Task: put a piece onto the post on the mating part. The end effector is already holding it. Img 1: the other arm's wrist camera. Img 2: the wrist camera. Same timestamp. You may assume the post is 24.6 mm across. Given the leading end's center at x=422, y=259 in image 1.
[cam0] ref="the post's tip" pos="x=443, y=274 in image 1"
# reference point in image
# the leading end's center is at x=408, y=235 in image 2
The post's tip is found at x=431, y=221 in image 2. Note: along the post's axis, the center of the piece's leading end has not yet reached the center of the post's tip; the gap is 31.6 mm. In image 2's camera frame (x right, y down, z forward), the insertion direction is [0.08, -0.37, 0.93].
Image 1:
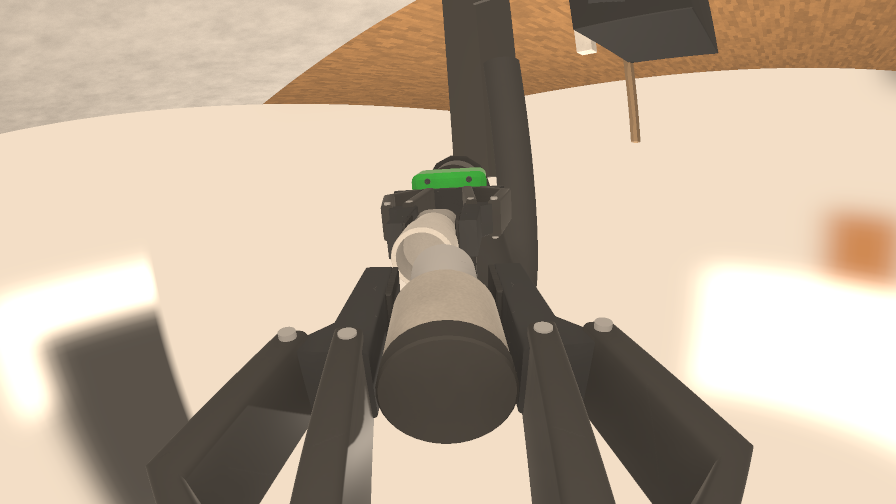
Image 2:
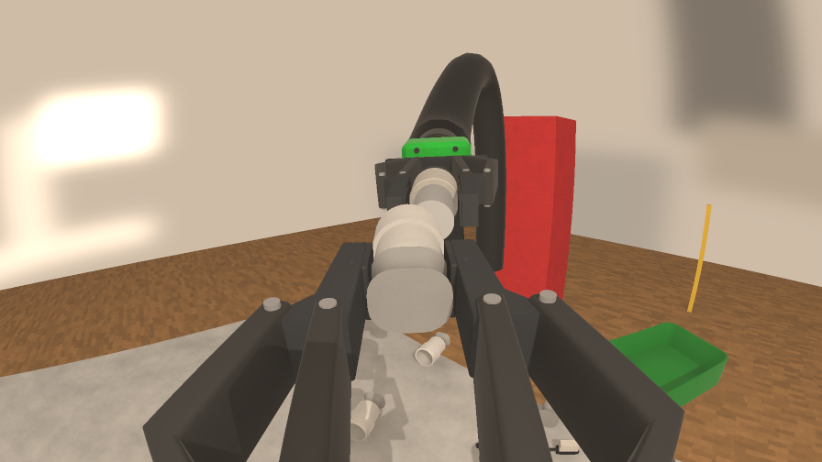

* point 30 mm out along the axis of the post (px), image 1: x=442, y=248
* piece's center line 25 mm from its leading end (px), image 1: x=429, y=244
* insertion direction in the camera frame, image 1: [0.03, 0.32, -0.95]
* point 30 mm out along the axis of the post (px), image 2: x=429, y=244
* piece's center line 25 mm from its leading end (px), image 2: x=408, y=258
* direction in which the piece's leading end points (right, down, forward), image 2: [-0.02, -0.33, 0.94]
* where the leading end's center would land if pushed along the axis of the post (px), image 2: x=413, y=213
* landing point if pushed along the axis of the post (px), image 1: x=419, y=287
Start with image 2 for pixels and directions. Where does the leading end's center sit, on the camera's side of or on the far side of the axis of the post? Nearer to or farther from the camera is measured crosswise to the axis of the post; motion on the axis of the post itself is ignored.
camera's side
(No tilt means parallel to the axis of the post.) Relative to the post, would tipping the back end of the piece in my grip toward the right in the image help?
No
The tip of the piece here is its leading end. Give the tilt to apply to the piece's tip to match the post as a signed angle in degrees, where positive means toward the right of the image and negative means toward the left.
+6°
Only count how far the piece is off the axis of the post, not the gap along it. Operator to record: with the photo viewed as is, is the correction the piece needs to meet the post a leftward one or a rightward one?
Rightward
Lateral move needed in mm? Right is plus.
10.4 mm
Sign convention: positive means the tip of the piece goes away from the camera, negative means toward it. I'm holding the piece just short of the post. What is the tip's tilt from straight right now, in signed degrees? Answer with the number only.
3
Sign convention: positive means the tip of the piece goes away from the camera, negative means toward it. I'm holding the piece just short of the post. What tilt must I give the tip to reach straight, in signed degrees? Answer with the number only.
-3
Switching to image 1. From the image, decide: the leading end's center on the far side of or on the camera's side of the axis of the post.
far side
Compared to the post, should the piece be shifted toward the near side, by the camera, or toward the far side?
Toward the near side, 6.1 mm.
